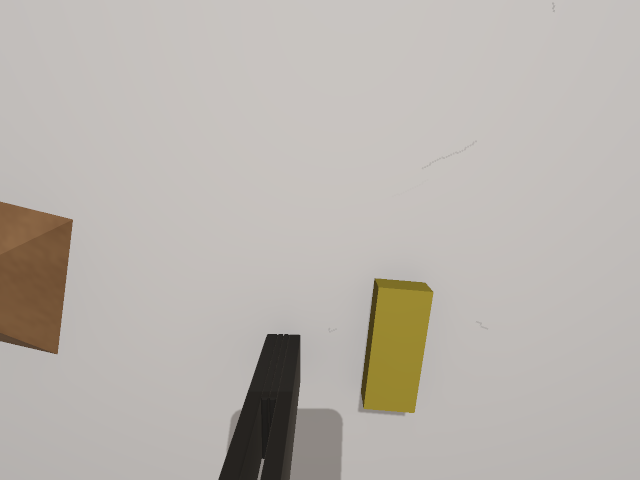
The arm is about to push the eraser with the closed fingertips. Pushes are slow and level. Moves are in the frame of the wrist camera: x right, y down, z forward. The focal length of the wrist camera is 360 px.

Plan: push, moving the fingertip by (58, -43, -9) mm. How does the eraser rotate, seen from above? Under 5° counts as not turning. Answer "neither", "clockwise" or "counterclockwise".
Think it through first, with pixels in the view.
The push goes from (284, 357) to (436, 251).
In the view, it goes mostly right.
The center of mass is at (394, 345).
The push's line passes above the center of mass.
Pushing right, above the center of mass, turns it clockwise.
Answer: clockwise

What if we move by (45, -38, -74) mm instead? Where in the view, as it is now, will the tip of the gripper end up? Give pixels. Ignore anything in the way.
(479, 287)

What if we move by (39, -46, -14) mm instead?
(387, 242)

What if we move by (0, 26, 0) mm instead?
(284, 422)

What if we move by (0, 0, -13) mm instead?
(280, 369)

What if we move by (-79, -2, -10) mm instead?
(67, 360)
